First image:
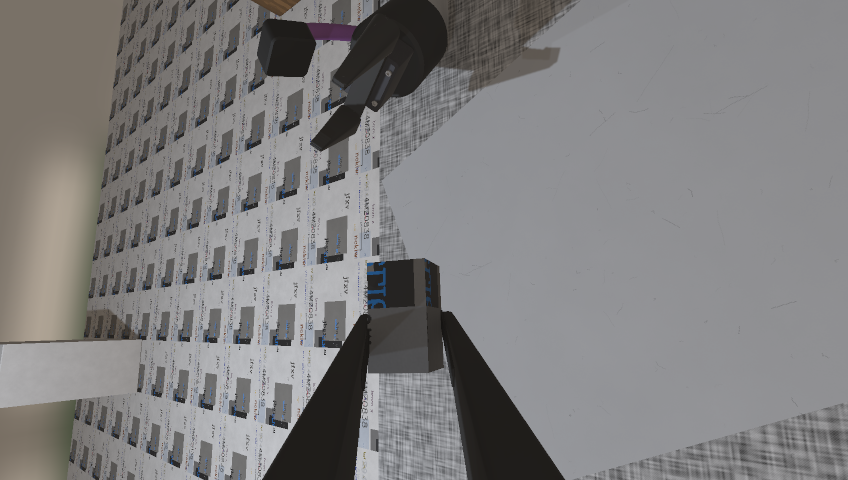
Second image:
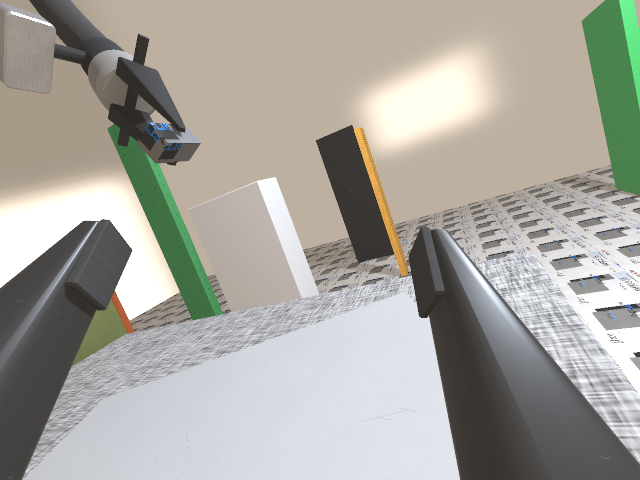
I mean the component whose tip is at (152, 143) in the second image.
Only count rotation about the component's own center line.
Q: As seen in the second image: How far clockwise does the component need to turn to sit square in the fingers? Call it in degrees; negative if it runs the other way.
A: -18
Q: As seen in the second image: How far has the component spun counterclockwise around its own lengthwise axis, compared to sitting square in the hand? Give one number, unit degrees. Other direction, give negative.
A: -18
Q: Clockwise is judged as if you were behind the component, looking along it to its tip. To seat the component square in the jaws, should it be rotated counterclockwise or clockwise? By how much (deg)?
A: 18° clockwise
